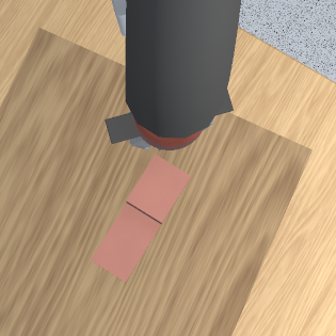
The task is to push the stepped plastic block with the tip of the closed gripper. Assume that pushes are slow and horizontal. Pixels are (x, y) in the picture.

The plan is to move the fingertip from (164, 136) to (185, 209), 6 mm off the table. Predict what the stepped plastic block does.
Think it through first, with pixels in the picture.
In the picture, it goes mostly down.
The center of mass is at (146, 210).
The push's line passes right of the center of mass.
Pushing down, right of the center of mass, turns it clockwise.
Answer: It slides, and turns clockwise by about 30° (seen from above).
